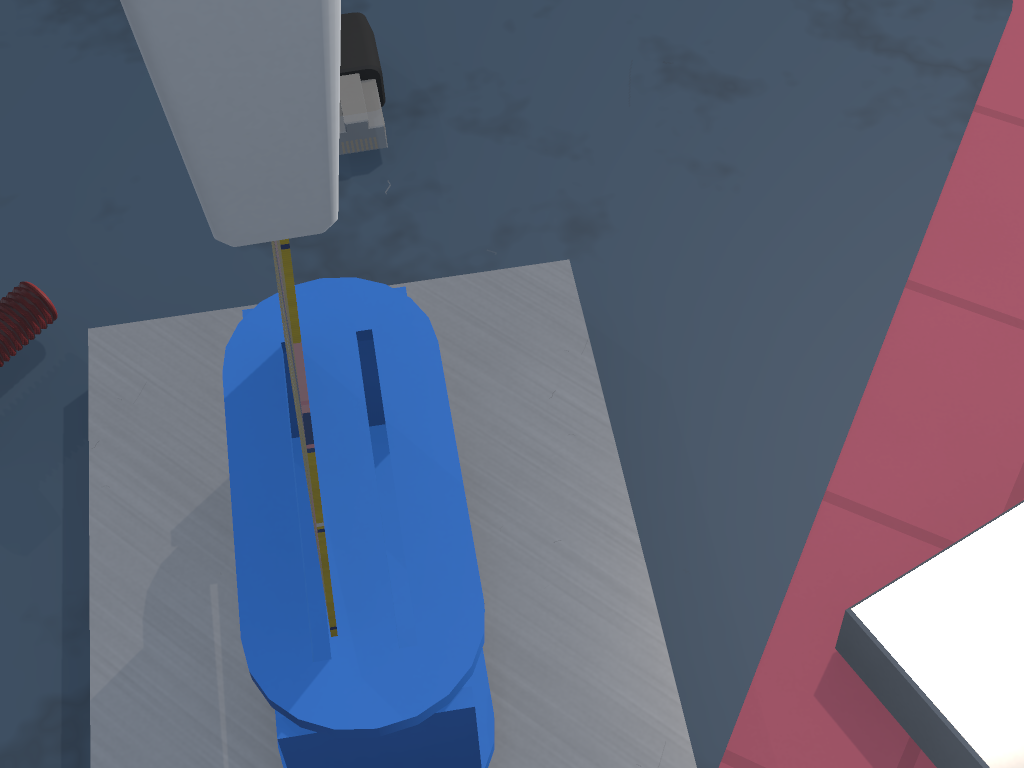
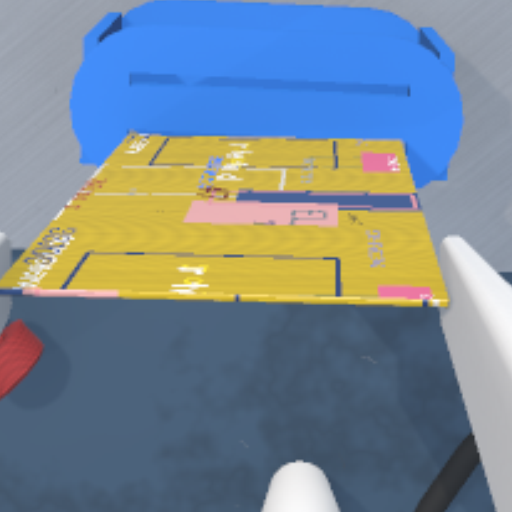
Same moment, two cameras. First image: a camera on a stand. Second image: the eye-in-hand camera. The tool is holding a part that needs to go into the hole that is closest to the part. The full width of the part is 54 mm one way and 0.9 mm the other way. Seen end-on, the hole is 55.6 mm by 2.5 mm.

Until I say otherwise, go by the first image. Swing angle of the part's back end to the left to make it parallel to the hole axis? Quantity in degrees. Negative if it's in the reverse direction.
3

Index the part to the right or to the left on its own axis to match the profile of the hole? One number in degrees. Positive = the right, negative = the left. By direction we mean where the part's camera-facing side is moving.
-2

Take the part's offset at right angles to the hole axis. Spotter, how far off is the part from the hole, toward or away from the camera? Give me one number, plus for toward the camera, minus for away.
-1 mm

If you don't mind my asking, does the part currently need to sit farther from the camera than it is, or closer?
closer

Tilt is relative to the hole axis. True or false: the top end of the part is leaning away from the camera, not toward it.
True

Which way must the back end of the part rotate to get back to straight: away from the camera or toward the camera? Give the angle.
Toward the camera, 3°

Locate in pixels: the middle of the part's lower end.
(309, 478)

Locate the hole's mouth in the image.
(304, 489)

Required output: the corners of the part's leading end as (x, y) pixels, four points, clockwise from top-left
(285, 348), (291, 347), (336, 628), (329, 629)

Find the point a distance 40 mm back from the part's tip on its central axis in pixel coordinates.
(283, 282)

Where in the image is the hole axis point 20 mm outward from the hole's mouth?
(284, 406)

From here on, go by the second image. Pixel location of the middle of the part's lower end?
(263, 139)

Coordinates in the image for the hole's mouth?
(267, 142)

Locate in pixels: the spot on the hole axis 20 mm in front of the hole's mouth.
(266, 172)

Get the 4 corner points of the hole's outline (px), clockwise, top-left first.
(128, 129), (406, 142), (405, 154), (127, 141)

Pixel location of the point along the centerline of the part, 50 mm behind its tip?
(243, 211)

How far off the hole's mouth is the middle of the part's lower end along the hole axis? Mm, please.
2 mm

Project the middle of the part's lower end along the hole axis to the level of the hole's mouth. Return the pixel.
(263, 137)

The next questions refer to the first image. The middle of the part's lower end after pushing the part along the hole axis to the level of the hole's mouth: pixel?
(310, 484)
